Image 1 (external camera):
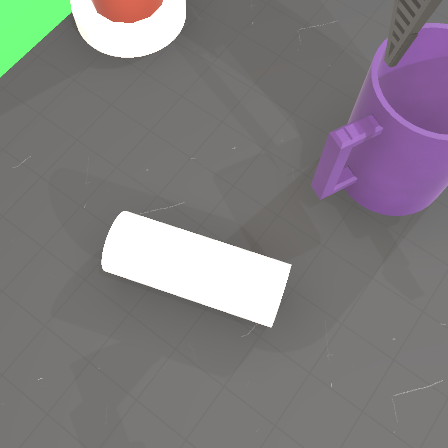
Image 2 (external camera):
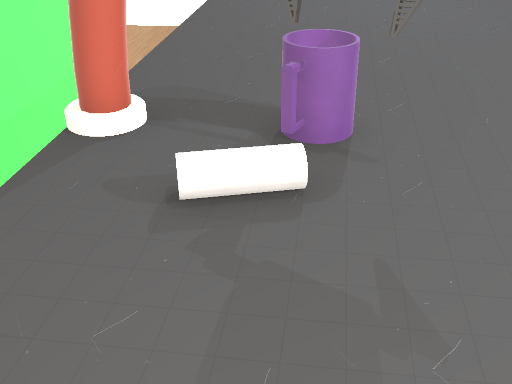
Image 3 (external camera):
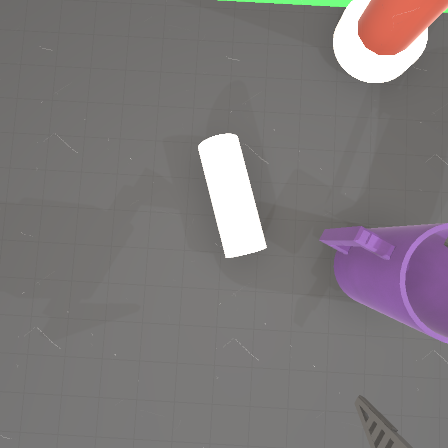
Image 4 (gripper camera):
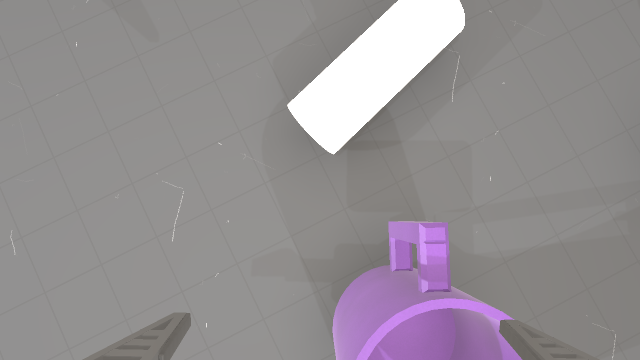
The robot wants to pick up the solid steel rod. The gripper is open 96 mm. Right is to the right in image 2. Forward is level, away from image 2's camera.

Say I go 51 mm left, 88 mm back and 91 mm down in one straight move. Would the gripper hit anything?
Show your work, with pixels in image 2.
Path of the gripper's tip: (341, 29) to (289, 161)
Height above the table: 121 mm to 30 mm
Nothing is in the way.
Answer: No
